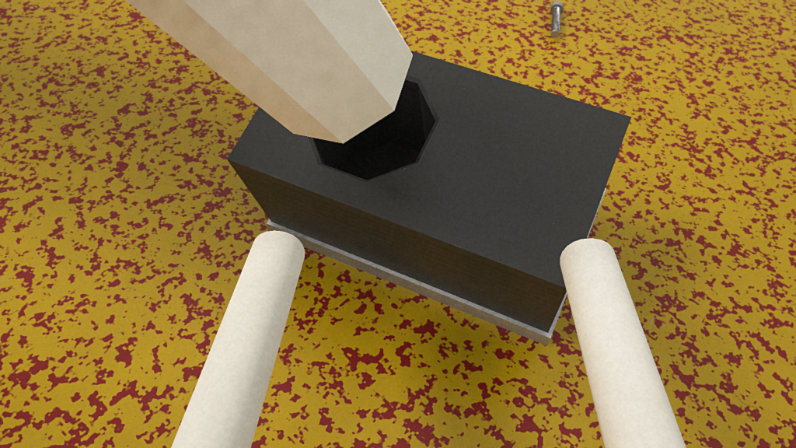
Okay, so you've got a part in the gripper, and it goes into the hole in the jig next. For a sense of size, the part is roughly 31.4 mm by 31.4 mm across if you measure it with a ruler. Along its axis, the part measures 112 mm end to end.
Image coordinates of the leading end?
(340,73)

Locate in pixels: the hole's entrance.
(370,120)

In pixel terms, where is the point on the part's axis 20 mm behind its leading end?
(296,24)

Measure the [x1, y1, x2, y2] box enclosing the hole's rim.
[309, 69, 432, 175]

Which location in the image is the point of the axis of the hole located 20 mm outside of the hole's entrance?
(357,73)

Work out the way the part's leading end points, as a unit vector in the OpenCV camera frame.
[0.35, 0.26, 0.90]

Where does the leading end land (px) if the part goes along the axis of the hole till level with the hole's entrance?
(360,137)

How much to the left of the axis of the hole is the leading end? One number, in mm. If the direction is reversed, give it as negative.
3.7

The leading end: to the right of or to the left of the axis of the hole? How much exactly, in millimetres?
left, 3.7 mm

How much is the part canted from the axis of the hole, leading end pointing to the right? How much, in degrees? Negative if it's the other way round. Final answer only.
15

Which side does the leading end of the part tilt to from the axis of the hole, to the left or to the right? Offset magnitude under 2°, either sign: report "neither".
right

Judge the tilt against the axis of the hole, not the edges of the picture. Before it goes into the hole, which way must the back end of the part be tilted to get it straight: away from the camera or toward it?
The back end must be tilted 3° away from the camera.

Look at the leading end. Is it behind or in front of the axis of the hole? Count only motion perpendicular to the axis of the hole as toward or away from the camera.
in front

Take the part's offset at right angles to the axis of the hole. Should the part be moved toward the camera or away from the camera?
away from the camera
